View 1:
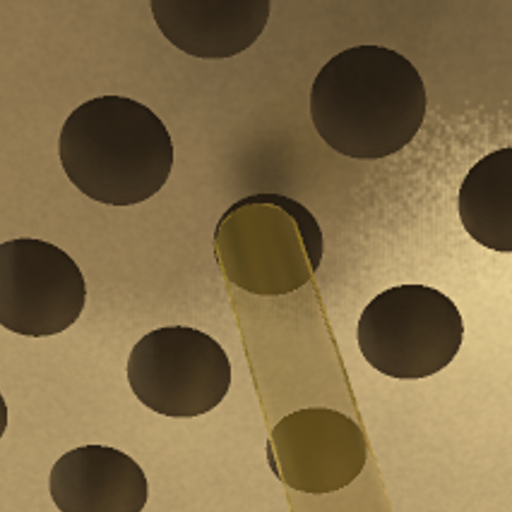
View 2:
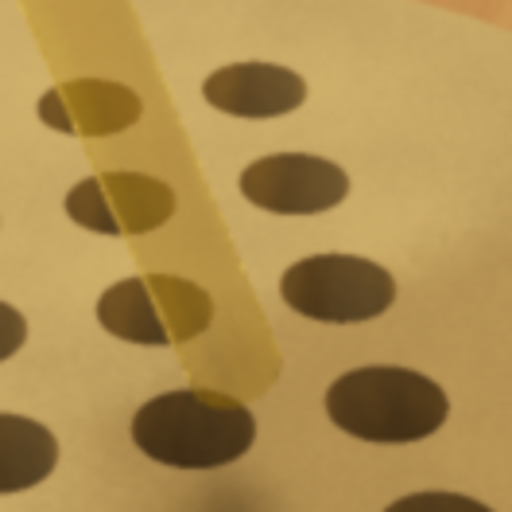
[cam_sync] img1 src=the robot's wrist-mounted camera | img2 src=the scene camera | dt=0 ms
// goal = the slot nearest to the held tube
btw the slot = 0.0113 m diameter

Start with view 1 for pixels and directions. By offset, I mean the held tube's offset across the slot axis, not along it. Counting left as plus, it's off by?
1.4 mm

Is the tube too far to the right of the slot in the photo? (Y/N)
N

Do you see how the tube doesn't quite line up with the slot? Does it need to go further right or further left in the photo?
It needs to go further right.

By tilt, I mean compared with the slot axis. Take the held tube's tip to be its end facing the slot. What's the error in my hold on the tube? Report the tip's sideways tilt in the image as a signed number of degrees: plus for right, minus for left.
-15°

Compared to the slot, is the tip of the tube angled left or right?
Left.

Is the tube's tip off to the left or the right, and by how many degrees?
The left, 15°

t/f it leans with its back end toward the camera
false

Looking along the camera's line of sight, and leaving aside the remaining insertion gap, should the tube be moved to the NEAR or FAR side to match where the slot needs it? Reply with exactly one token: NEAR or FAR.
FAR

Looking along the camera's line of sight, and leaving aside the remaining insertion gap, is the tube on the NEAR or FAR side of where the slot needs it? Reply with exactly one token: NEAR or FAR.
NEAR

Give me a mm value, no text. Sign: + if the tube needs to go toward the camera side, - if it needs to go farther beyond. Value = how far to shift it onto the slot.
-4.5
